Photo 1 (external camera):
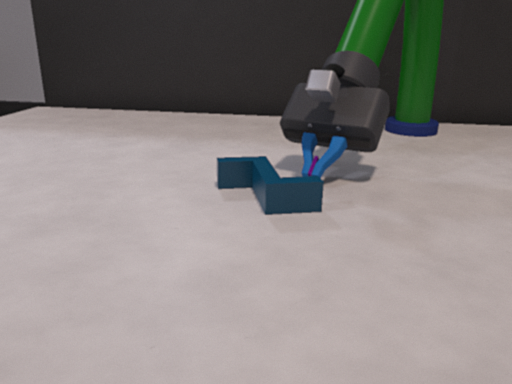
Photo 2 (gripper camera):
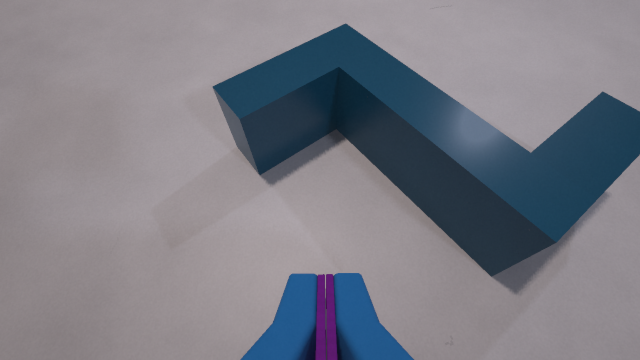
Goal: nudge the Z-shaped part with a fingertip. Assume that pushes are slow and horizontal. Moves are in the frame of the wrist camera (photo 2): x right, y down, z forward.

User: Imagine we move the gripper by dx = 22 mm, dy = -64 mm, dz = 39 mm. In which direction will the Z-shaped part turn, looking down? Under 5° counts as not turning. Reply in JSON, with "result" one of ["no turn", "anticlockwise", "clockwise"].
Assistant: {"result": "clockwise"}
